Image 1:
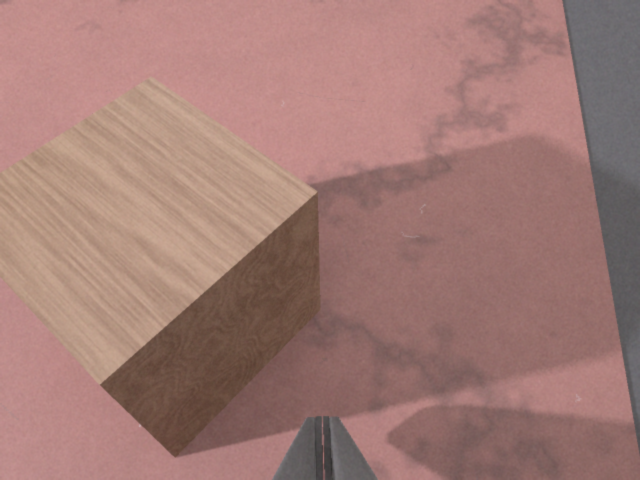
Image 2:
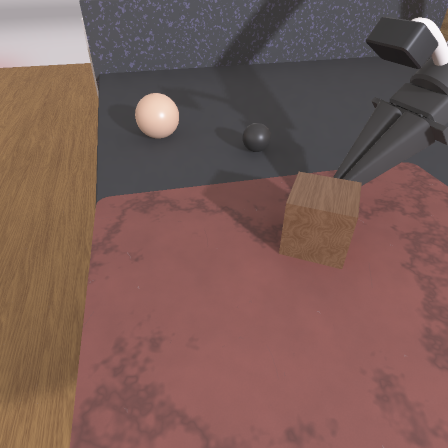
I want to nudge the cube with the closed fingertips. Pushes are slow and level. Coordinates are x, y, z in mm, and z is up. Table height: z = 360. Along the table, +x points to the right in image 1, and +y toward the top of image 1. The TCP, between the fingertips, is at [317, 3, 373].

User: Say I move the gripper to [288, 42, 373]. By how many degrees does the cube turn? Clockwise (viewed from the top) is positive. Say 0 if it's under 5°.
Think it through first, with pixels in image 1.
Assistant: The push goes from [322, 430] to [222, 294].
In image 1, it goes mostly up.
The center of mass is at [163, 269]. Projected to the push's height, it's at [177, 298].
The push's line passes right of the center of mass.
Pushing up, right of the center of mass, turns it counterclockwise.
Answer: -15

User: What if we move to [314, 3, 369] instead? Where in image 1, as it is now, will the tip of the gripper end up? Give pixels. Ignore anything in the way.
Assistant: [310, 433]

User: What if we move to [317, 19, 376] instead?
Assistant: [322, 364]

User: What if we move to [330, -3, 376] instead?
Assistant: [375, 449]
